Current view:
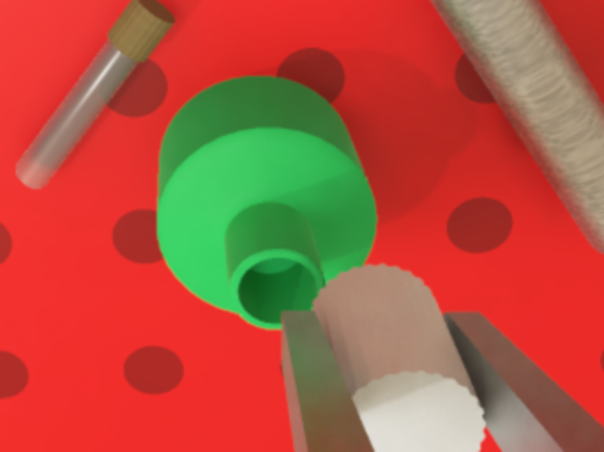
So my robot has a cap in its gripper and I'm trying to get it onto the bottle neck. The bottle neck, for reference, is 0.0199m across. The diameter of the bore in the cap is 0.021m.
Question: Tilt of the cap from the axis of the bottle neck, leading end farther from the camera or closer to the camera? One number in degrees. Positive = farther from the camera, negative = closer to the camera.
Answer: 0
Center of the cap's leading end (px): [373, 317]
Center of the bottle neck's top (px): [277, 291]
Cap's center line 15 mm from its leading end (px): [392, 378]
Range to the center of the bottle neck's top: 18.5 cm
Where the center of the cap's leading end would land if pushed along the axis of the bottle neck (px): [363, 286]
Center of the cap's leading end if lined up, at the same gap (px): [282, 322]
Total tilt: 0 degrees
